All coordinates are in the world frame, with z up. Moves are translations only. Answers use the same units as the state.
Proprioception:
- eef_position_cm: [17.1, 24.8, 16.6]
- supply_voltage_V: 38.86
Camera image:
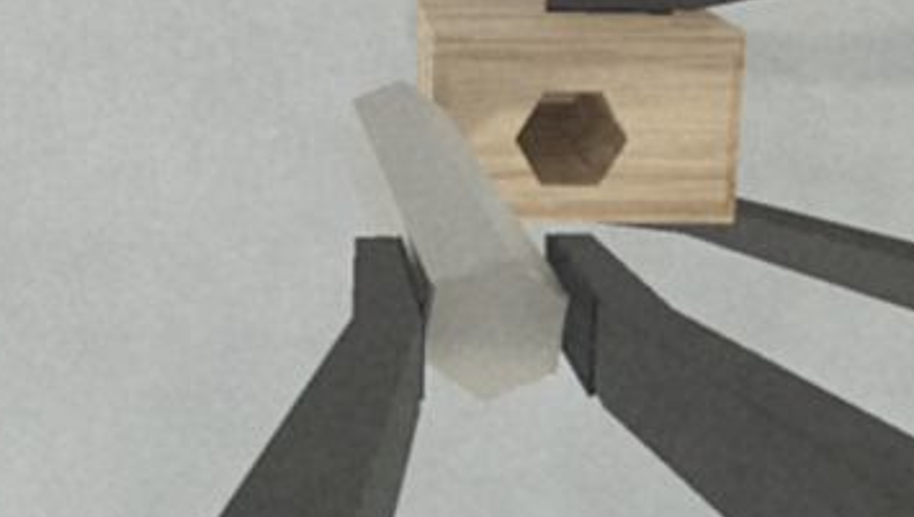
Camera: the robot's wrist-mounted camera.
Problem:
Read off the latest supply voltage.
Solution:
38.86 V
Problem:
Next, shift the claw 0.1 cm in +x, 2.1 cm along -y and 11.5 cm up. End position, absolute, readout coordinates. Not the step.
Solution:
[17.2, 22.7, 28.1]
